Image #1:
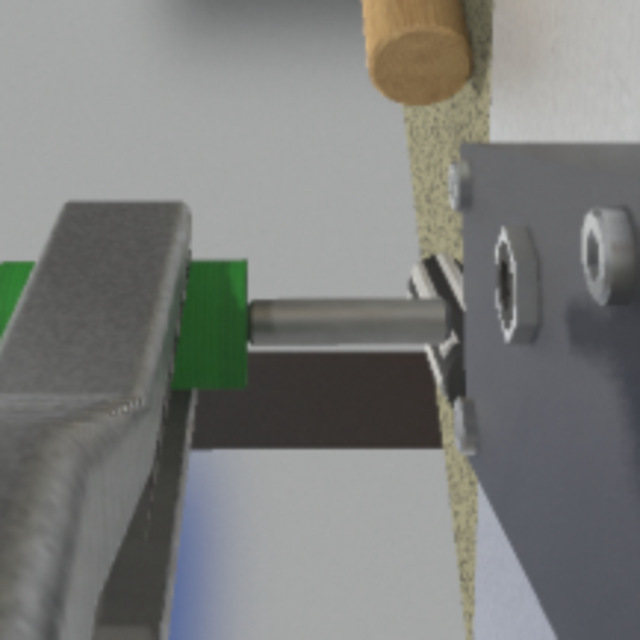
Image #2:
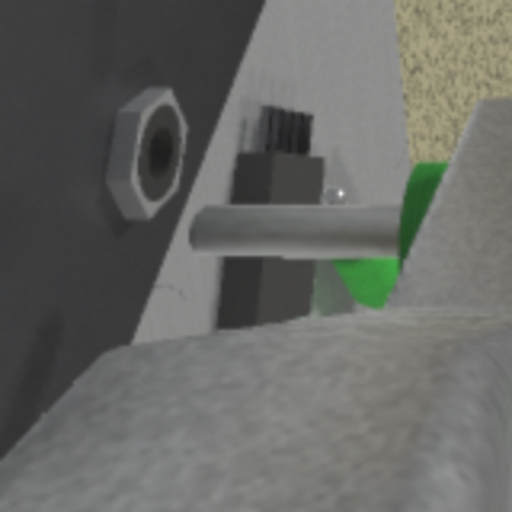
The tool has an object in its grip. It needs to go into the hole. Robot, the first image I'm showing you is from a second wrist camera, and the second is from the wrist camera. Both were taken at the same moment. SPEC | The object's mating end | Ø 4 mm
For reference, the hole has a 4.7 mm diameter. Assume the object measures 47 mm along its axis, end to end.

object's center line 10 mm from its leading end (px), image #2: [318, 230]
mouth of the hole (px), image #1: [505, 284]
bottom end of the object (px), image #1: [449, 320]
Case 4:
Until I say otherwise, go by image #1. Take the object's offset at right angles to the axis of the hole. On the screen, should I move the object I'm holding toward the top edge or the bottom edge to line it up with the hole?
top
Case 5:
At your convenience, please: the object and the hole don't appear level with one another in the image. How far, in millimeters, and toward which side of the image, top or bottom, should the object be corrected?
Toward the top, 3.2 mm
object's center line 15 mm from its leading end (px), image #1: [280, 322]
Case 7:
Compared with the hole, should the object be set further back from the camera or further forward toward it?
Further back
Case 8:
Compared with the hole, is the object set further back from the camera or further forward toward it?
Further forward
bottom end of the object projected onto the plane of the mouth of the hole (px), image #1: [524, 320]
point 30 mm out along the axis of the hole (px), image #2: [500, 152]
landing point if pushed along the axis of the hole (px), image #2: [115, 230]
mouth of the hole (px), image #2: [160, 152]
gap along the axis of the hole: 0.0066 m
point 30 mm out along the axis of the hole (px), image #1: [194, 284]
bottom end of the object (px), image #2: [196, 230]
